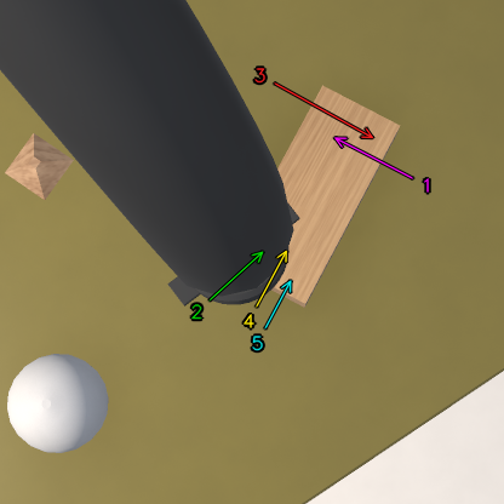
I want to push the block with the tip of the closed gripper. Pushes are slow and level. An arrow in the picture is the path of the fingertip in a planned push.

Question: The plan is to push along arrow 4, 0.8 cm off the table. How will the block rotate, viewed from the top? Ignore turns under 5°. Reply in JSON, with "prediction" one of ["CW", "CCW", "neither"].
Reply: {"prediction": "neither"}
